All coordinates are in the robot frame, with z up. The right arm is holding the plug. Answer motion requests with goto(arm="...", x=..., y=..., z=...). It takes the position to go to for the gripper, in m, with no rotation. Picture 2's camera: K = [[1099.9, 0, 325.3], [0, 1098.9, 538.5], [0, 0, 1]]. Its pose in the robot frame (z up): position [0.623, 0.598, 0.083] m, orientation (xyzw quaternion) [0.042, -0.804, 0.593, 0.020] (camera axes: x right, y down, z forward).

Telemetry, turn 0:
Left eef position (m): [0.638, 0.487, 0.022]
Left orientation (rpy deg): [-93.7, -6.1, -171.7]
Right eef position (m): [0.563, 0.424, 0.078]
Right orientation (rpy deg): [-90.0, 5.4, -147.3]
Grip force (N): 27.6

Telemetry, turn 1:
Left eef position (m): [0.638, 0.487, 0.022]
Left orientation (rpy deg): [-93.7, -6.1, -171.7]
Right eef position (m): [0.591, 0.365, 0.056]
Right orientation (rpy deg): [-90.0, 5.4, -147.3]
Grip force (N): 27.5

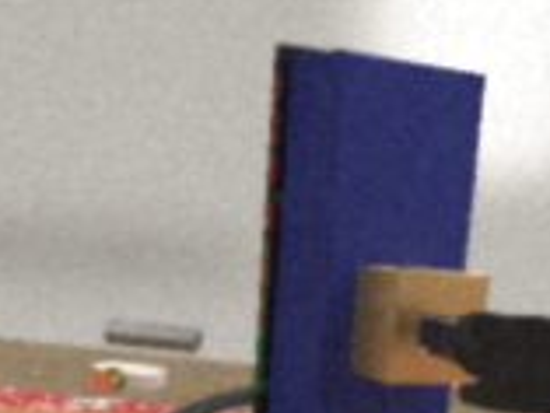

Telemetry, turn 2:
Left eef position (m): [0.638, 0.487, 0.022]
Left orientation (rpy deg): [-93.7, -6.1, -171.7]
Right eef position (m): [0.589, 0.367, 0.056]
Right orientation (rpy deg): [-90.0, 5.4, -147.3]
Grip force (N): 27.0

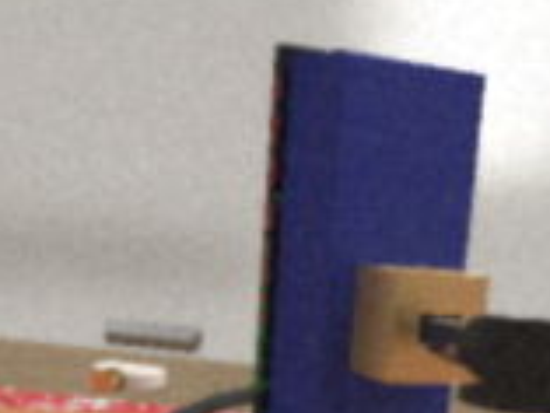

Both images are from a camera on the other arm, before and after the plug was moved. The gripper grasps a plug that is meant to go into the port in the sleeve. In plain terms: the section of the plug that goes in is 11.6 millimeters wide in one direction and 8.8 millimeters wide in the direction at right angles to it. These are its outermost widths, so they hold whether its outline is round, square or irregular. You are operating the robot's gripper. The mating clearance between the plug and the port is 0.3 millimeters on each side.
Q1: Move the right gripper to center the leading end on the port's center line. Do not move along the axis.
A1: goto(arm="right", x=0.585, y=0.364, z=0.056)
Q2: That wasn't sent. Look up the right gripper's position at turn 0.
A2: [0.563, 0.424, 0.078]
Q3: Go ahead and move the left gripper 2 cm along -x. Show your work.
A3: Now at [0.638, 0.487, 0.022]
Move by [-0.020, 0.000, 0.000]
x: 0.638 - 0.020 = 0.618
y: 0.487 + 0.000 = 0.487
z: 0.022 + 0.000 = 0.022
Final answer: goto(arm="left", x=0.618, y=0.487, z=0.022)
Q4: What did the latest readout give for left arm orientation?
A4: [-93.7, -6.1, -171.7]
